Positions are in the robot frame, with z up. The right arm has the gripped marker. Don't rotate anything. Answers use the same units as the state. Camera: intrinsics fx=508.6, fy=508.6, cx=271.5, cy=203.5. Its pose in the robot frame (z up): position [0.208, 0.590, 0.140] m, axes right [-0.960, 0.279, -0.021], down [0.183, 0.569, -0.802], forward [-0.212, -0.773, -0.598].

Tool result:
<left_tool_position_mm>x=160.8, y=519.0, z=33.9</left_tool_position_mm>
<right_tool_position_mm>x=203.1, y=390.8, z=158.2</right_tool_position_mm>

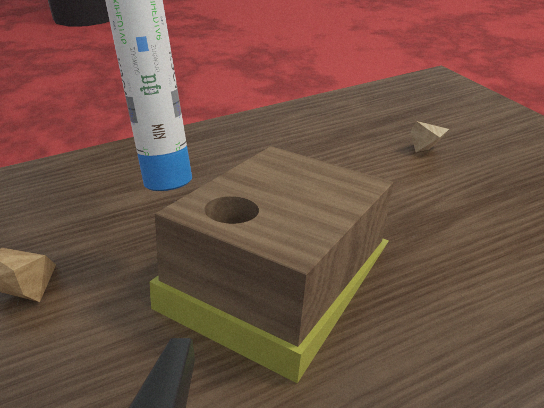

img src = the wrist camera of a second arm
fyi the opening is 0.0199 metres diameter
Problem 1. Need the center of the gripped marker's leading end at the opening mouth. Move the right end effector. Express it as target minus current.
x=-20.0, y=21.6, z=-1.7
